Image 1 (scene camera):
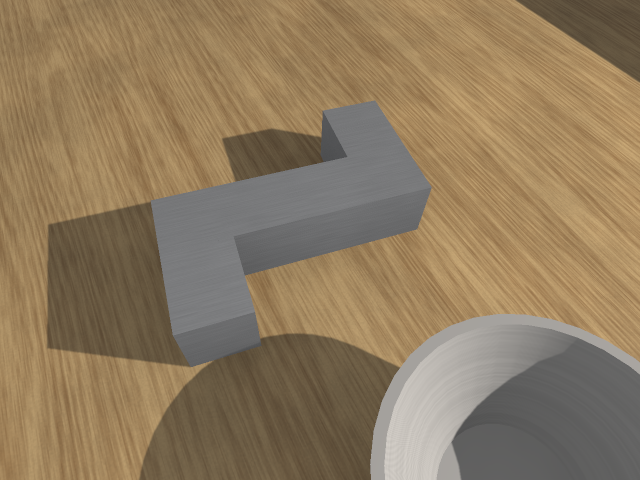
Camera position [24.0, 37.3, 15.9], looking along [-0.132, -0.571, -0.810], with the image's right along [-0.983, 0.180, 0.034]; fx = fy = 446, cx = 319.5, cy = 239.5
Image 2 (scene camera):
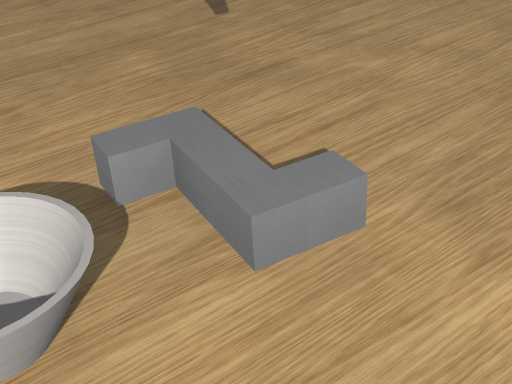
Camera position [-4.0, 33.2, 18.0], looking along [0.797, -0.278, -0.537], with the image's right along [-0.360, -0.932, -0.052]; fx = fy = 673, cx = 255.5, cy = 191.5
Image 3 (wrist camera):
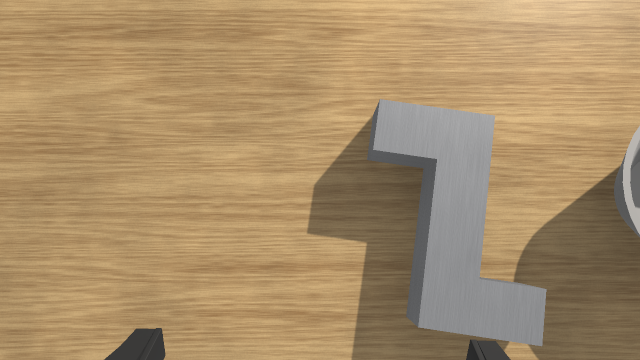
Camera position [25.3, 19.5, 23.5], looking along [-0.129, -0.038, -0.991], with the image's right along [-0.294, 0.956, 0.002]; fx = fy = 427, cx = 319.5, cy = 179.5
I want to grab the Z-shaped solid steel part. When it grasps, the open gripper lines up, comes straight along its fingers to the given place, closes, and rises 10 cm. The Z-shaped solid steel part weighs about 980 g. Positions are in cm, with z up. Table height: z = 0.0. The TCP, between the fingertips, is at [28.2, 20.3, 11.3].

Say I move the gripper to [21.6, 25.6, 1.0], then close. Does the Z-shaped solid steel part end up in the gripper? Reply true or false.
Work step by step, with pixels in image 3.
Open fingertips: [371, 200] and [527, 205]
Their height above the table: 1.0 cm
Way in: clear.
The fingers overlap it by 2.4 cm from their tips.
Width at the pads: 2.8 cm
Once gripped, the pads press on it about 5° from head-on.
Weight: about 980 g
Center of mass: [449, 219]
The pads can hold that.
Answer: true
